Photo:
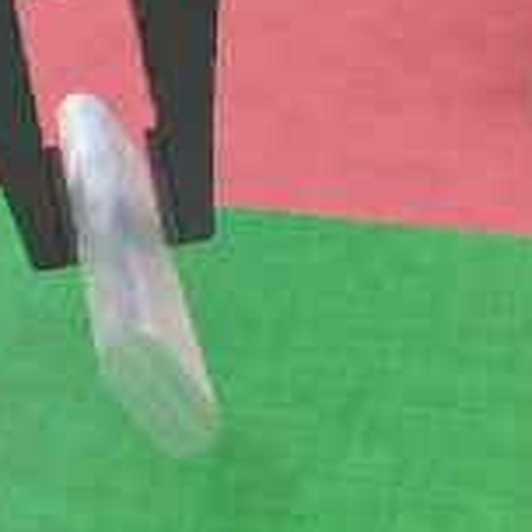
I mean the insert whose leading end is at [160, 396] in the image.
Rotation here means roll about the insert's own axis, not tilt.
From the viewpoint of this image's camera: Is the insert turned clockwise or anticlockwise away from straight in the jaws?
anticlockwise
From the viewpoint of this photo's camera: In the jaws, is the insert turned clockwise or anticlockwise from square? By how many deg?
anticlockwise, 25°
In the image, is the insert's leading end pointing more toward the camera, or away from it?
toward
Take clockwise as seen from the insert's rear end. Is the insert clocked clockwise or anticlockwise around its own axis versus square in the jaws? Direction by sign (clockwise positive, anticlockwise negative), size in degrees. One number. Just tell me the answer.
25
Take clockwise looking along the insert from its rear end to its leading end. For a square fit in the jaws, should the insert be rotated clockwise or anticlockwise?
anticlockwise
